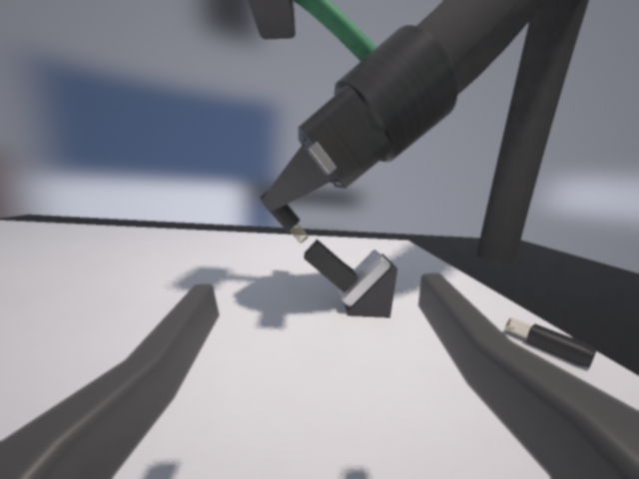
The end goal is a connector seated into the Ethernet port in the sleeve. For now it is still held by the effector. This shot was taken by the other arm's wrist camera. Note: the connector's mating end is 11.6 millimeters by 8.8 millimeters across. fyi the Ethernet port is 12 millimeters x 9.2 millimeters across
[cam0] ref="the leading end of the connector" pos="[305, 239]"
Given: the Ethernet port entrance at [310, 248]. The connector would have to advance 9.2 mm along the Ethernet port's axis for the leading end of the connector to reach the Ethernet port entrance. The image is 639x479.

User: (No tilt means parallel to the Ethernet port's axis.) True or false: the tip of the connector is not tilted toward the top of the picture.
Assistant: True
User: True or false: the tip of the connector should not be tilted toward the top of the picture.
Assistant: False
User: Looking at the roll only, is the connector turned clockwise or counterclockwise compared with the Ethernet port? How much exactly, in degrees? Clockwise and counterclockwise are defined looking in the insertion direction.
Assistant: Unclear from this view: somewhere between 24.0° clockwise and 11.0° counterclockwise. I'd look again from closer, or from another side.
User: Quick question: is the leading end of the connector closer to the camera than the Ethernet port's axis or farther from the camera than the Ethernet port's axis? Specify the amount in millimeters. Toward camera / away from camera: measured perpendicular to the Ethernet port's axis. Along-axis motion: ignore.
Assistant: Hard to tell from this view: somewhere between 22.0 mm closer and 1.0 mm closer. A closer look or another angle would help.
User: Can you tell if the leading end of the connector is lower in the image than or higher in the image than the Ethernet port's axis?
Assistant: higher
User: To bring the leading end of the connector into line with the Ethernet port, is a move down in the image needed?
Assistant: yes
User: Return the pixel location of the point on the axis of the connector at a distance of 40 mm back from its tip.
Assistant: [273, 202]
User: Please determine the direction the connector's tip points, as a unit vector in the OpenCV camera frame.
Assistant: [0.63, 0.75, 0.22]
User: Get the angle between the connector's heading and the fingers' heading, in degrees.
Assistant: 90.0°
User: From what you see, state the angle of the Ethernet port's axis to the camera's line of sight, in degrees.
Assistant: 79.7°
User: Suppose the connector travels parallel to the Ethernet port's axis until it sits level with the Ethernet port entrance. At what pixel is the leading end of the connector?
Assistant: [313, 246]
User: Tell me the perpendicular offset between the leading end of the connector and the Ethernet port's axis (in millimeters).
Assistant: 5.3 mm
